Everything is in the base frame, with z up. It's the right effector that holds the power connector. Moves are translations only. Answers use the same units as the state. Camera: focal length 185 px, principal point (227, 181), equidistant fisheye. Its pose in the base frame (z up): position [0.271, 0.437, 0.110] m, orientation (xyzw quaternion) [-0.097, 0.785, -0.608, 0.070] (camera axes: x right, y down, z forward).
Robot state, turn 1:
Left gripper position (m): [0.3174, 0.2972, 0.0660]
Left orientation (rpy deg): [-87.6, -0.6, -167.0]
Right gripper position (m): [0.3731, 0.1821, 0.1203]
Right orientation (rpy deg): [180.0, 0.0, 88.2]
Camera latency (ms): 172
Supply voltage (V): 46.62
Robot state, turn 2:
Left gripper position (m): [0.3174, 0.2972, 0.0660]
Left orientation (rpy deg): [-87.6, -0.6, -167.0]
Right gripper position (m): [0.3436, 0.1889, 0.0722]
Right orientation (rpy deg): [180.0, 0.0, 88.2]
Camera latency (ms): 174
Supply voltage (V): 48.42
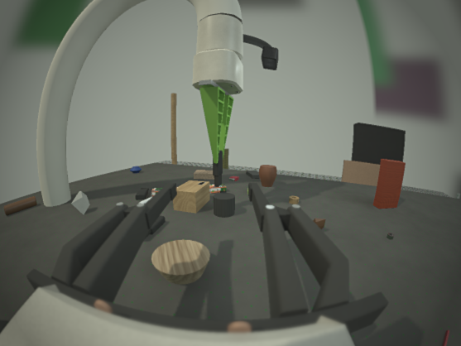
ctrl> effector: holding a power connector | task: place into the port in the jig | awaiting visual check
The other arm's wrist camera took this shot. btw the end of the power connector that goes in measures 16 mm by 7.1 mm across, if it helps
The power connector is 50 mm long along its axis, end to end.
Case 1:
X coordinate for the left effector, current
0.3174

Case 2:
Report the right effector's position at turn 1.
[0.3731, 0.1821, 0.1203]

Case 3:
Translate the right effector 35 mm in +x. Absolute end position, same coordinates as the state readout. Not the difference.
[0.3786, 0.1889, 0.0722]
